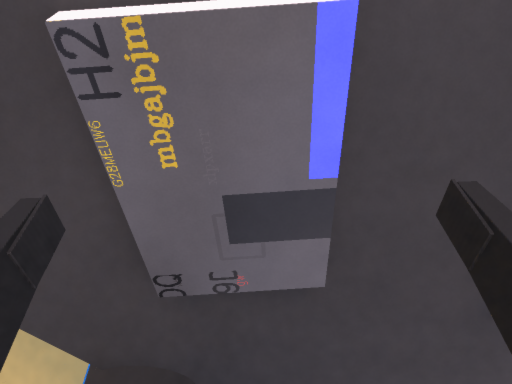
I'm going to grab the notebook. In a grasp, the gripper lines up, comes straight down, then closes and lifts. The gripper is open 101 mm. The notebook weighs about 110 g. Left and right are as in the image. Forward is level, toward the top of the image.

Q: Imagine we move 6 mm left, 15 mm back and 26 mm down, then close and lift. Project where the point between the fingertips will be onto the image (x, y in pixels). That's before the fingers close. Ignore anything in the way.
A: (232, 186)

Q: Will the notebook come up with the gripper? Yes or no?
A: No
